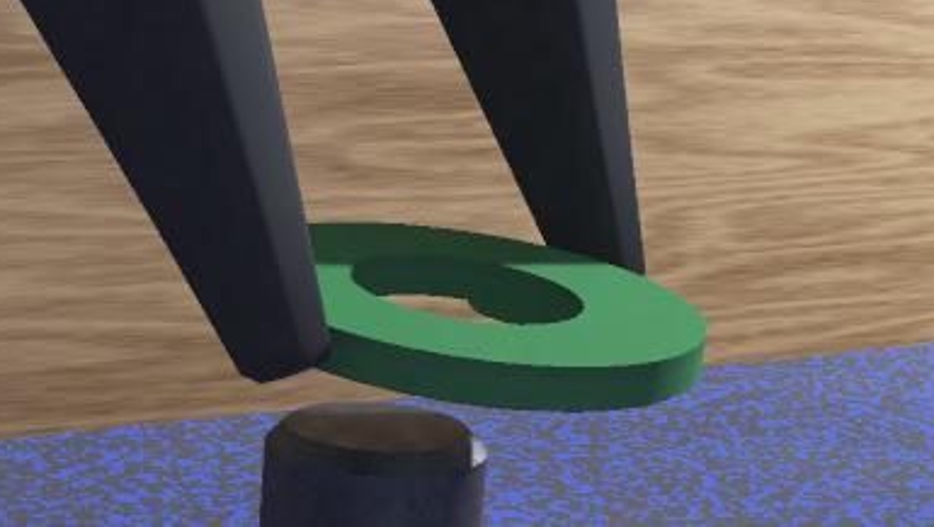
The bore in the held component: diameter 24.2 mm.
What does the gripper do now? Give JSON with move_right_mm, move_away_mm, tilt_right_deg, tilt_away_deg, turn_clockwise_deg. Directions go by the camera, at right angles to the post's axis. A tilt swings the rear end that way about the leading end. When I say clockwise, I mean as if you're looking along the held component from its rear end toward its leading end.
{"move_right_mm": -8.0, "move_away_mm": 6.1, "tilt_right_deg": -4, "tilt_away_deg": 3, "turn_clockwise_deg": 0}
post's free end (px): (376, 425)
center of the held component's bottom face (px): (460, 330)
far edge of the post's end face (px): (379, 402)
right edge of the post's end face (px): (469, 432)
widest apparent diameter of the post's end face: 184 px
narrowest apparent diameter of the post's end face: 49 px
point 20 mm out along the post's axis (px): (389, 236)
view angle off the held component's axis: 74.4°
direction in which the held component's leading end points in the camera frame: [-0.14, 0.99, 0.09]
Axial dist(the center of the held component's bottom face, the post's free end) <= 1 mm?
no
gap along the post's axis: 12.0 mm
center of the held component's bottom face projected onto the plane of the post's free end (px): (452, 446)
